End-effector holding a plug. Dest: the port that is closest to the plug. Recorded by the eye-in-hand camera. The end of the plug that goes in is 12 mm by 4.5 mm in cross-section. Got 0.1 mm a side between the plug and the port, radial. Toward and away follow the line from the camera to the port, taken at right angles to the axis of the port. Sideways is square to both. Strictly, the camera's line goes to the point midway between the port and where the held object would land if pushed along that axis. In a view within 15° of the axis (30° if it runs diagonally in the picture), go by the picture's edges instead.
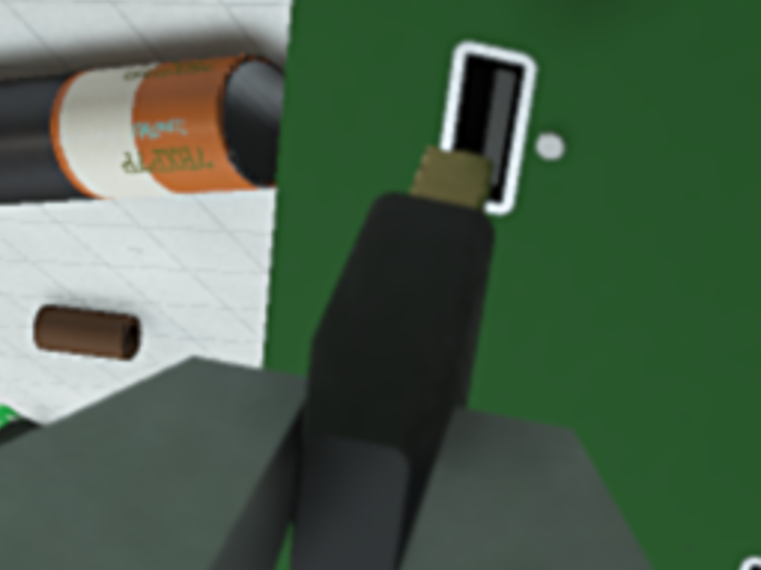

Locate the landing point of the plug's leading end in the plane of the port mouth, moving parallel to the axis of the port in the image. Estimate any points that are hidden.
(484, 130)

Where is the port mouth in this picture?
(484, 130)

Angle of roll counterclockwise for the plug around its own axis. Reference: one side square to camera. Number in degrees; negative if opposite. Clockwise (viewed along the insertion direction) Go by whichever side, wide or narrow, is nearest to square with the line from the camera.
9

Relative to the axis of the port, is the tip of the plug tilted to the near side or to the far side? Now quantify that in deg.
0 degrees

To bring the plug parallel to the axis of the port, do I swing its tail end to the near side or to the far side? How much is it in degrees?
0 degrees

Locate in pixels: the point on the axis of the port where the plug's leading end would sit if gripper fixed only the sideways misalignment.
(450, 229)

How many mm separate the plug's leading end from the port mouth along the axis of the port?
16.7 mm

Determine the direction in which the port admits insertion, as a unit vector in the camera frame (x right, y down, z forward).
[0.00, -0.55, 0.83]

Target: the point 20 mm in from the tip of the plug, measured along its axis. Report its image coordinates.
(396, 387)
